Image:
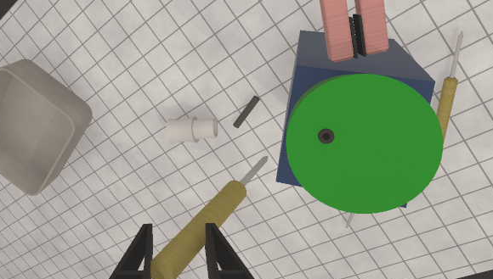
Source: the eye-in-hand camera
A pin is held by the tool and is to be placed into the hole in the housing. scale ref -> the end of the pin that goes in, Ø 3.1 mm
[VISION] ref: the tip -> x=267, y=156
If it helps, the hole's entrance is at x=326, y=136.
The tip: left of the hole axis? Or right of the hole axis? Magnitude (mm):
left, 29.1 mm
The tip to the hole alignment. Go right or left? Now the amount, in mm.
right, 29.1 mm
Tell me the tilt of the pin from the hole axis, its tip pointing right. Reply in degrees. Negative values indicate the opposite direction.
16
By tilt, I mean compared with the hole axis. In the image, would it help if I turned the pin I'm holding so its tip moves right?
No
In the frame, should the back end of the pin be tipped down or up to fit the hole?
up
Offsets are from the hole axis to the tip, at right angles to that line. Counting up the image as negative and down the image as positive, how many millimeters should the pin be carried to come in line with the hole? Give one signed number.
-10.0 mm
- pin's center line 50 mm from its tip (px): x=227, y=200
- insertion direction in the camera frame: [0.30, -0.11, 0.95]
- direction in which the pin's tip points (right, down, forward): [0.54, -0.30, 0.78]
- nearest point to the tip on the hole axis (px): x=328, y=140
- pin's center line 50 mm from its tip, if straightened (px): x=261, y=181
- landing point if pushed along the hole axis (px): x=268, y=151
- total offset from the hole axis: 30.8 mm
